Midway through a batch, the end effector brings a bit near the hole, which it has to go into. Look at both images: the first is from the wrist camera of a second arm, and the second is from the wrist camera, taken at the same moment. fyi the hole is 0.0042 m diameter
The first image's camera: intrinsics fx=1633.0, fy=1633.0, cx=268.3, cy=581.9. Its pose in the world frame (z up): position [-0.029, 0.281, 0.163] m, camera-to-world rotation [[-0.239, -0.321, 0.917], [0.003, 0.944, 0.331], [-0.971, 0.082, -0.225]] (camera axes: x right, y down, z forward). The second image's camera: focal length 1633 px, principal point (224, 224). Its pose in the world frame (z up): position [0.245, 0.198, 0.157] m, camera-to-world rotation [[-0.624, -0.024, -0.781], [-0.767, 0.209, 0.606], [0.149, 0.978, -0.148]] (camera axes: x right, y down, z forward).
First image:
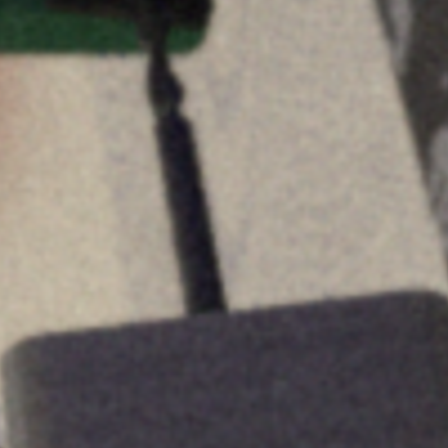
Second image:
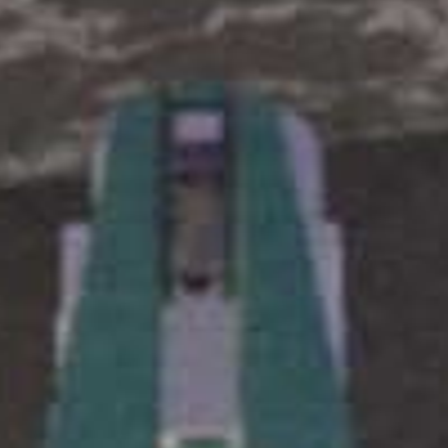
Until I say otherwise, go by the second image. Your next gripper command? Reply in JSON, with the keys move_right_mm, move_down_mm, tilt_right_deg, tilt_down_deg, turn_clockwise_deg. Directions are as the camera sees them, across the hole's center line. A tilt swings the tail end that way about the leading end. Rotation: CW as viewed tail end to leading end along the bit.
{"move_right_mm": 0.0, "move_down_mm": 0.1, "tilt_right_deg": 0, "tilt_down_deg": 0, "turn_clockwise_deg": 0}

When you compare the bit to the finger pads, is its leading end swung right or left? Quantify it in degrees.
0 degrees

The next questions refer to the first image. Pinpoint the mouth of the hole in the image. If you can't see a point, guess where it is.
(225, 417)

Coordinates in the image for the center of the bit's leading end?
(209, 322)

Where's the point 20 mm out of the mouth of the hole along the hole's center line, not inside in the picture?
(191, 239)

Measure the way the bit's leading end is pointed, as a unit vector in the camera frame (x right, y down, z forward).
[0.16, 0.86, -0.49]

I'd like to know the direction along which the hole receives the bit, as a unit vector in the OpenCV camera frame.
[0.16, 0.85, -0.49]

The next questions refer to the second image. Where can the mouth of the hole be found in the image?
(196, 274)

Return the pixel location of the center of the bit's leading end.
(196, 259)

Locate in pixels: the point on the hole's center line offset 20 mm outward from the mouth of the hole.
(196, 246)

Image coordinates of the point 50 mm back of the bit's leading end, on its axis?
(197, 159)

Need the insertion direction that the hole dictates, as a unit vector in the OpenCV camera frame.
[-0.01, 0.17, 0.98]

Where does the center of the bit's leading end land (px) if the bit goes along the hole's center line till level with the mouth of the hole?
(196, 273)

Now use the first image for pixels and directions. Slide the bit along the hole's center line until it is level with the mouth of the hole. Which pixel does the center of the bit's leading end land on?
(226, 417)
